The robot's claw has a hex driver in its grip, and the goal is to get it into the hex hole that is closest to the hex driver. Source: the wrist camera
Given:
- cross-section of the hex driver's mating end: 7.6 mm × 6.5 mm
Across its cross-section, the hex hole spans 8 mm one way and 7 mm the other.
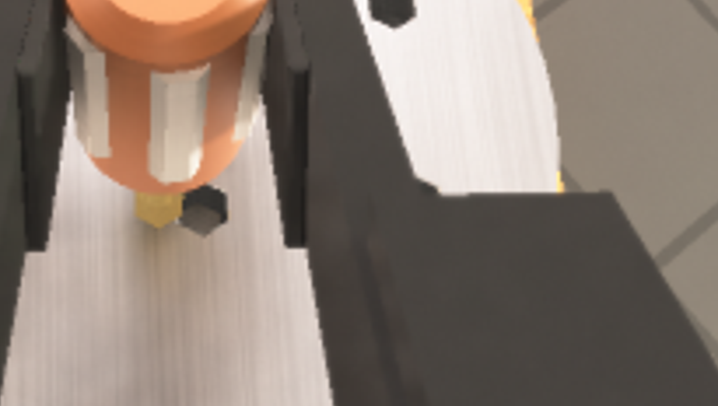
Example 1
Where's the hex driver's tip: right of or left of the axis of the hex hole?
Left

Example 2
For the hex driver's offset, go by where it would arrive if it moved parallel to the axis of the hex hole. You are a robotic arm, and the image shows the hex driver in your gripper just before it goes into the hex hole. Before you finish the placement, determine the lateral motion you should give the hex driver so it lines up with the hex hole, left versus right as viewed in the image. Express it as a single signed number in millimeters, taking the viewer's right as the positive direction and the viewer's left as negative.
+6.3 mm

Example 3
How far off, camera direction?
1.2 mm too close to the camera.

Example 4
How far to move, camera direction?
1.2 mm away from the camera.

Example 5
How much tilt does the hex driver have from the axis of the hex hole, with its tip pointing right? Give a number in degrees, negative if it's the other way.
+2

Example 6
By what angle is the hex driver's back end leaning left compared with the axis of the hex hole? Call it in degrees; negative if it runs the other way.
+2

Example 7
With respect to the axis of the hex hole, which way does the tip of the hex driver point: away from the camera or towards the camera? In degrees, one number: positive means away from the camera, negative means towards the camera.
0

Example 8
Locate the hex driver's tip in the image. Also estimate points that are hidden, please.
(158, 204)

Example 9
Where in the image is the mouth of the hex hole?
(202, 207)

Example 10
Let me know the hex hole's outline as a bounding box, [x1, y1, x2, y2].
[177, 182, 227, 232]

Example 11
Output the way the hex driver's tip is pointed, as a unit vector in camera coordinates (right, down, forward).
[-0.03, 0.43, 0.90]

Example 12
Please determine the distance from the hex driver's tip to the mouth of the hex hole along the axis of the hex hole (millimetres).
1.8 mm

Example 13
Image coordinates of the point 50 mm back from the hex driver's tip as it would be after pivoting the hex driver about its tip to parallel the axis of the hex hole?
(176, 54)

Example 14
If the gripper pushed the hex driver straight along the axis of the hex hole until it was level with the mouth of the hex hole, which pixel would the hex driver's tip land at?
(157, 208)
